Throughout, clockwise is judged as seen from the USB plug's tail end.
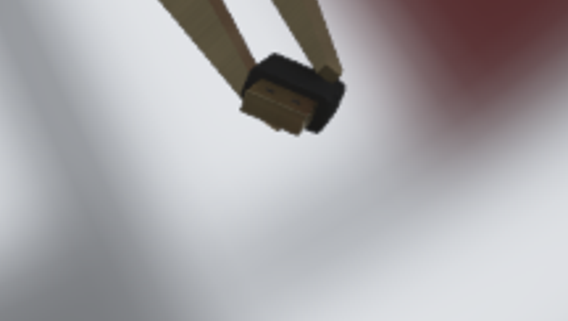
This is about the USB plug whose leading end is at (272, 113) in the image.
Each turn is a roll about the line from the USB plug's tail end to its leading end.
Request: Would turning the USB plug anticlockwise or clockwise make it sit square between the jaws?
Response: Anticlockwise

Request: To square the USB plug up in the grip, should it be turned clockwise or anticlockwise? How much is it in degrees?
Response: Anticlockwise, 25°
